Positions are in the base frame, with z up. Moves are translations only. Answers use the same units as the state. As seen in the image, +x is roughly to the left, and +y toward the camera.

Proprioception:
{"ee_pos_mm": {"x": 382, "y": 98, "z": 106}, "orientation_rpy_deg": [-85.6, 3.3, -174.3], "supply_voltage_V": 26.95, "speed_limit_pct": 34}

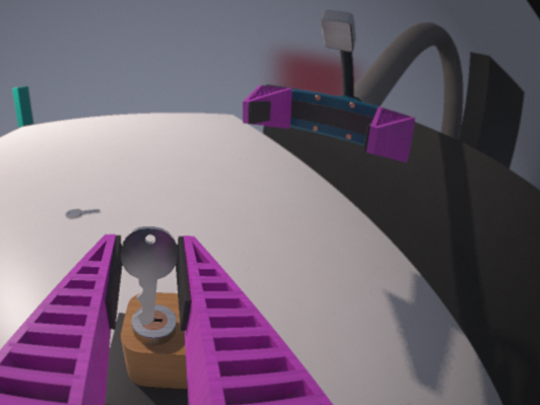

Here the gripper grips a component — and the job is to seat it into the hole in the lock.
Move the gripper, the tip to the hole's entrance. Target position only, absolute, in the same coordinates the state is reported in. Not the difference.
{"x": 379, "y": 86, "z": 95}
